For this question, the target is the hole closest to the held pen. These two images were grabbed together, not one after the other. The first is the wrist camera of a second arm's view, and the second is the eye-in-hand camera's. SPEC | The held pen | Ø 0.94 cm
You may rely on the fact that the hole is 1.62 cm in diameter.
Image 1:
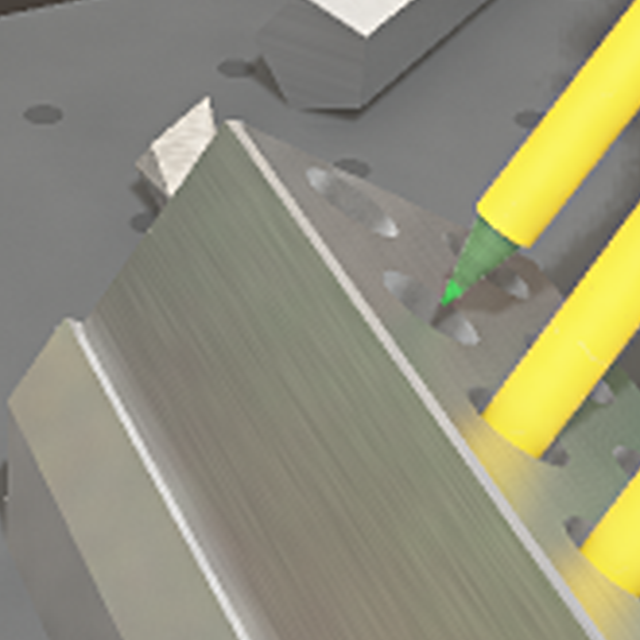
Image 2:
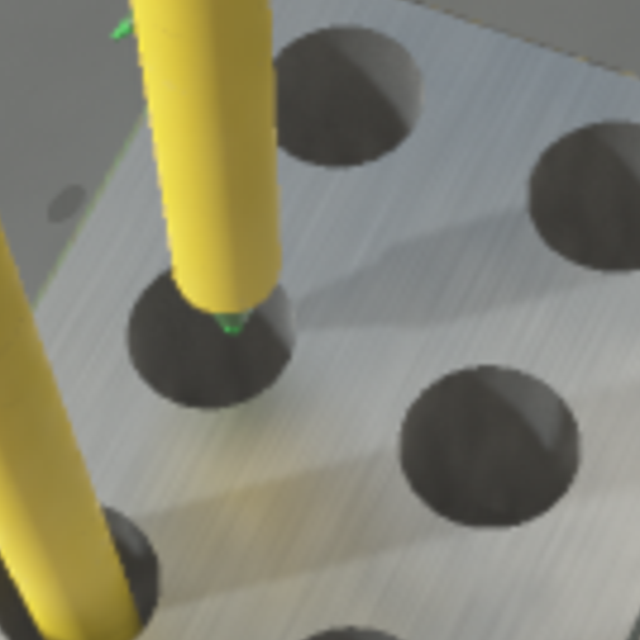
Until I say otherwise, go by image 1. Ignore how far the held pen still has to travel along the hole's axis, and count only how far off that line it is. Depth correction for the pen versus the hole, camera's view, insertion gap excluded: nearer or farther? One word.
nearer
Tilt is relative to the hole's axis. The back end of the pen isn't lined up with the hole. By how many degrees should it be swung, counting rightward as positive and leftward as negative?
-2°
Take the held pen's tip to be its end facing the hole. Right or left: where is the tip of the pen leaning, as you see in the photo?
left
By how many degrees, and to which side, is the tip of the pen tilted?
2° to the left
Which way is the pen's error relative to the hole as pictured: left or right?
Right
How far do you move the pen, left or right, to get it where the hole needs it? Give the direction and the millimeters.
1.2 mm left
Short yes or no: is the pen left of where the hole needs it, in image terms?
No
